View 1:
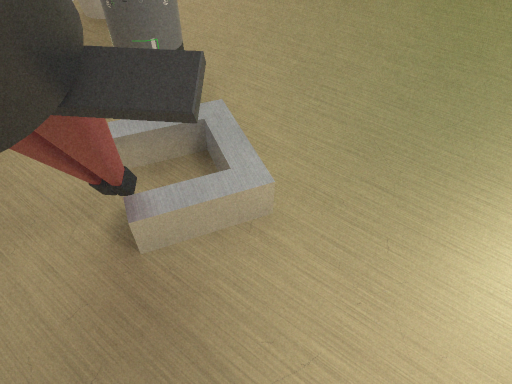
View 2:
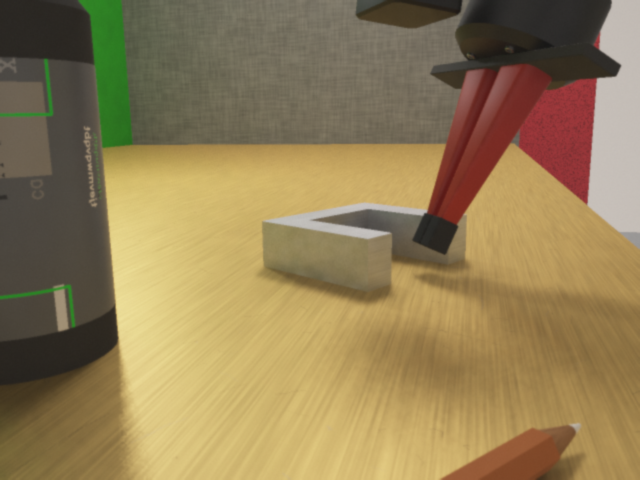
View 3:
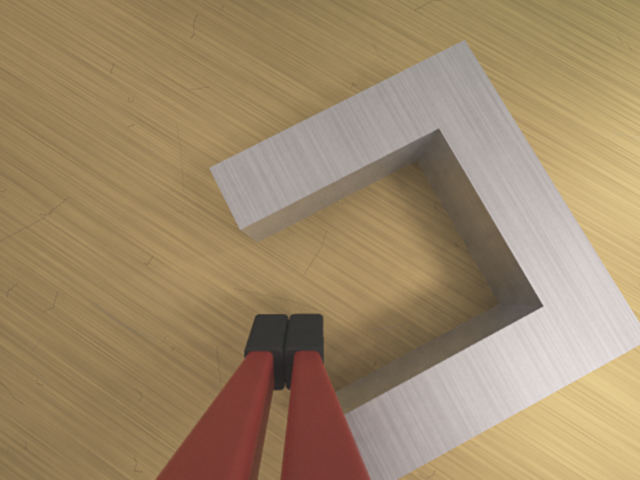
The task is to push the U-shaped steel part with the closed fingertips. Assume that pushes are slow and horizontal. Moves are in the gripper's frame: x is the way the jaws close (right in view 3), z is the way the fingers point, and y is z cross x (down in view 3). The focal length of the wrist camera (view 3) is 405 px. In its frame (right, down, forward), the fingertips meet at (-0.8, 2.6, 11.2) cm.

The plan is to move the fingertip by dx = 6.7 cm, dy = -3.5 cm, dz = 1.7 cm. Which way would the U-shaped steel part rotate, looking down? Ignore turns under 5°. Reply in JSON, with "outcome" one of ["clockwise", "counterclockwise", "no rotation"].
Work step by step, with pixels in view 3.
The push goes from (289, 332) to (521, 191).
In view 3, it goes mostly right.
The center of mass is at (433, 243).
The push's line passes through the center of mass.
Pushing right, through the center of mass, slides it with almost no turn.
Answer: {"outcome": "no rotation"}

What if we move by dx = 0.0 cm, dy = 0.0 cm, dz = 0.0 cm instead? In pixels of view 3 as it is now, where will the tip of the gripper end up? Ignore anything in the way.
(288, 331)
